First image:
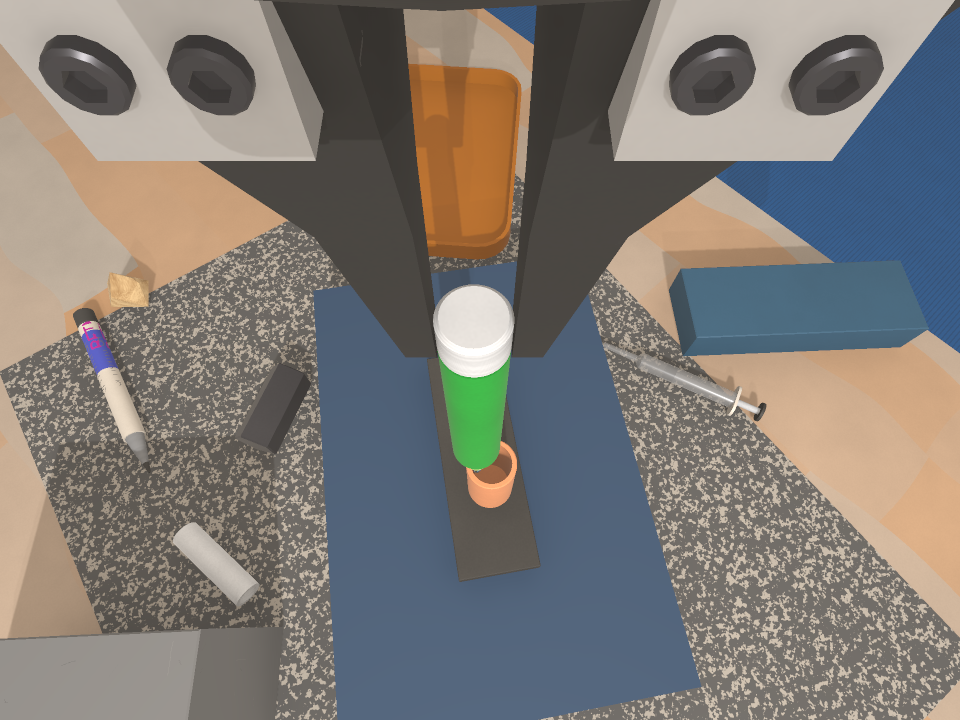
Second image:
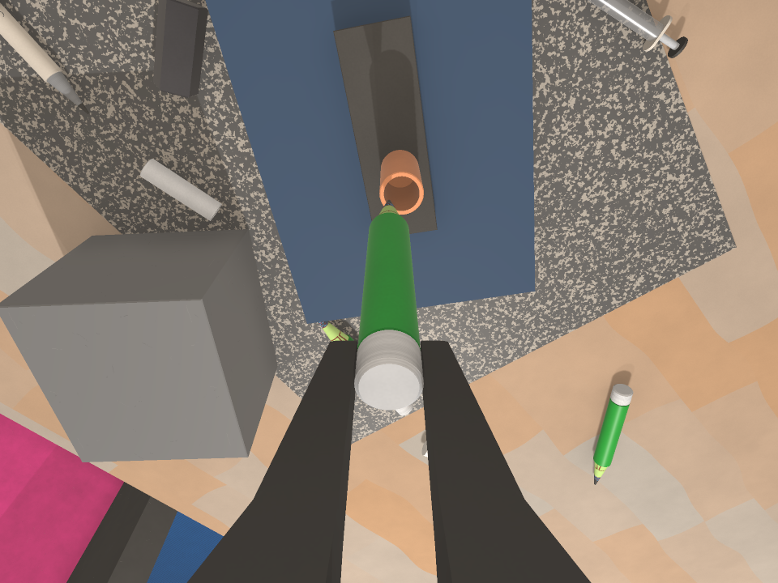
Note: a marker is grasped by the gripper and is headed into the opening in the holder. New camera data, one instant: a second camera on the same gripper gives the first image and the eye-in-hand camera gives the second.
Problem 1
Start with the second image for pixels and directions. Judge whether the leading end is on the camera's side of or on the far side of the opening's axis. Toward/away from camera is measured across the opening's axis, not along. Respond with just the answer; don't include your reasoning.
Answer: Far side
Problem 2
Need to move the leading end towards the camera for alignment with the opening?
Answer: Yes
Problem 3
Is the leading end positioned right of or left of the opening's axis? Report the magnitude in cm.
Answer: Left, 0.58 cm
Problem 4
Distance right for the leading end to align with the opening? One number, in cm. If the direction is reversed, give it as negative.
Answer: 0.58
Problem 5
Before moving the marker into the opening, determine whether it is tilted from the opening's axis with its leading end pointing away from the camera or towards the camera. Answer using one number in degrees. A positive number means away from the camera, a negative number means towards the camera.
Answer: 0
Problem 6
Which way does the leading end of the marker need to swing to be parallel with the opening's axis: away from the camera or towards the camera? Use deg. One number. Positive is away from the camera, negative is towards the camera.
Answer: 0
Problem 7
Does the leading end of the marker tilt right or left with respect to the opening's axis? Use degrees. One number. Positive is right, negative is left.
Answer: 0
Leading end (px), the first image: (476,471)
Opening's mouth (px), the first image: (491,463)
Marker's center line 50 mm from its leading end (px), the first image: (476,431)
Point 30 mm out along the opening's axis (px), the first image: (493,440)
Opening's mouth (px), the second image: (401,193)
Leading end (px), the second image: (389,201)
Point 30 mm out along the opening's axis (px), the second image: (403,219)
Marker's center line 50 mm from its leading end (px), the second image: (389,249)
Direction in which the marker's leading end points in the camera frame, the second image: [0.00, -0.51, 0.86]
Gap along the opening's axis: 0.06 cm
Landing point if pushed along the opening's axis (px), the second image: (389,200)
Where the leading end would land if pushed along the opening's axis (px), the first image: (476,471)
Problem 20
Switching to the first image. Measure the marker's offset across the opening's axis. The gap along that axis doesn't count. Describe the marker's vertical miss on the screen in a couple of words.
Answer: Too far down
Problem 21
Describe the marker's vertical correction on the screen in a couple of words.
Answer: Move it up
